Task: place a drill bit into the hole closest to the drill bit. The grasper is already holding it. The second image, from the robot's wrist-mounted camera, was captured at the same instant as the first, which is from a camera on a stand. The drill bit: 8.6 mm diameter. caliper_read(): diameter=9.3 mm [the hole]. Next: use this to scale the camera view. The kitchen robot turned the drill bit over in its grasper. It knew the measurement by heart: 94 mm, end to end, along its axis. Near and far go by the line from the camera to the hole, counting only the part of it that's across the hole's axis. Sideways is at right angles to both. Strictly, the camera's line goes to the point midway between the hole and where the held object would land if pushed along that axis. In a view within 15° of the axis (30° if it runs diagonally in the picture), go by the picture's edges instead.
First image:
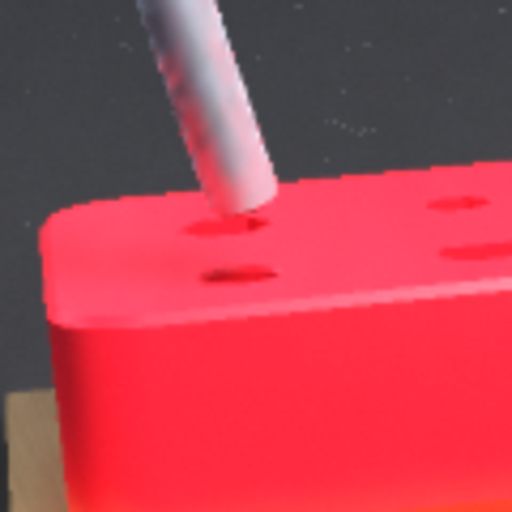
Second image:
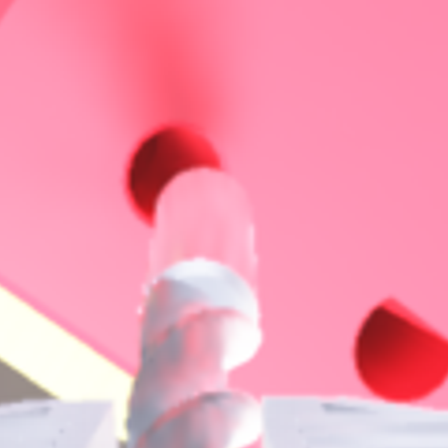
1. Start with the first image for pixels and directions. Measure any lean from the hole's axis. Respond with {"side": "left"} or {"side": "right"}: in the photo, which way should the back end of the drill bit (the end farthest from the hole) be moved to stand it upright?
{"side": "right"}
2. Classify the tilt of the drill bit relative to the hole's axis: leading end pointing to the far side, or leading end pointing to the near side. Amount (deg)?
12° to the far side
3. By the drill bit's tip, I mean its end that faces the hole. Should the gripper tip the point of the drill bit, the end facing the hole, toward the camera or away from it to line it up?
Toward the camera
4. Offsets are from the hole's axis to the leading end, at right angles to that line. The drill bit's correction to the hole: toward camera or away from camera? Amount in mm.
Away from camera, 2 mm.
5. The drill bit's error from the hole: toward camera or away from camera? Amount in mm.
Toward camera, 2 mm.
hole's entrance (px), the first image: [240, 274]
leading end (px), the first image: [245, 204]
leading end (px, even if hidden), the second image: [204, 214]
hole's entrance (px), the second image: [176, 177]
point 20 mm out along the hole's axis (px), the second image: [240, 210]
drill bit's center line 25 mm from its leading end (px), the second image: [201, 271]
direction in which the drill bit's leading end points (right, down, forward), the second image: [0.03, -0.31, 0.95]
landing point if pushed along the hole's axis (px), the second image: [177, 200]
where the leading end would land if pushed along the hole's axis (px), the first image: [252, 276]
